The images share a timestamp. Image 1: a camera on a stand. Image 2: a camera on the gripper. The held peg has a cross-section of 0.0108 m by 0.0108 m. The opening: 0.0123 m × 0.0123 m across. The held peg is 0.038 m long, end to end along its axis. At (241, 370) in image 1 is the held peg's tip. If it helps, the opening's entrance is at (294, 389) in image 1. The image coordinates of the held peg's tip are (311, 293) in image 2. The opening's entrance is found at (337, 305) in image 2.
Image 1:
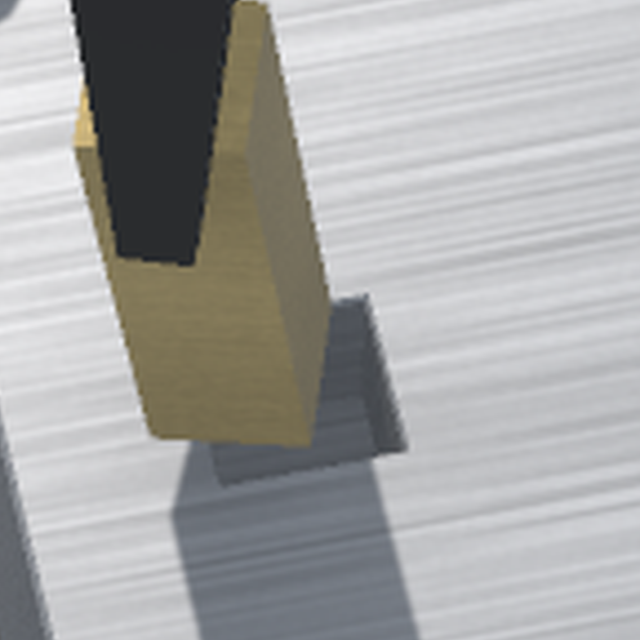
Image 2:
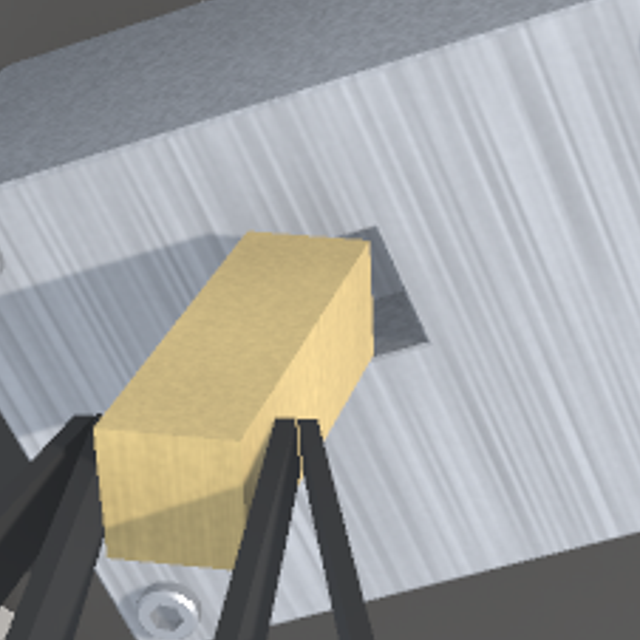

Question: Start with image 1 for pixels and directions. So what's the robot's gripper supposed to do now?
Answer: Swing the held peg's back end 7 degrees to the right and 5 degrees further from the camera, pivoting on its tip. Turn it 20 degrees anticlockwise, as seen from its back end. Move the held peg 3.6 mm to the right and 1.1 mm further from the camera. Then push it straight in.
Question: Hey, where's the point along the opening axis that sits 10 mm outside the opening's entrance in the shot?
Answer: (295, 303)
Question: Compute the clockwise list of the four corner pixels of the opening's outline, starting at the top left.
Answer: (185, 331), (364, 298), (404, 448), (223, 482)
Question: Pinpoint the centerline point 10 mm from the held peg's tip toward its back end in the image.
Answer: (223, 295)
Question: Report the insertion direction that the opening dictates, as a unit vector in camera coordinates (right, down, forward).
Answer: [0.04, 0.43, 0.90]
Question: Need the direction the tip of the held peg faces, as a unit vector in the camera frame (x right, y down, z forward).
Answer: [0.16, 0.35, 0.92]
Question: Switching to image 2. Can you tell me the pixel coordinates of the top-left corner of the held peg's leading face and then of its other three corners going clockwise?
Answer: (247, 230), (369, 240), (373, 354), (254, 344)
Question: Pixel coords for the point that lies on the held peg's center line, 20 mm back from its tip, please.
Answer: (243, 394)
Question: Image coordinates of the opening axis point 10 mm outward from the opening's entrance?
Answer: (320, 364)
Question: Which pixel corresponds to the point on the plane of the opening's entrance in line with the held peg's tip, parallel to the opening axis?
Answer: (318, 271)
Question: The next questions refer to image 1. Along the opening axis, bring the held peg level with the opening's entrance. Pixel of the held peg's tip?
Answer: (240, 403)
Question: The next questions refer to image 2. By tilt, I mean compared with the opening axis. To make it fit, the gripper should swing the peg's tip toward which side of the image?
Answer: Left
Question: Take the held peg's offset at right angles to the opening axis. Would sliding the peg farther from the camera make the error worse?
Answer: No
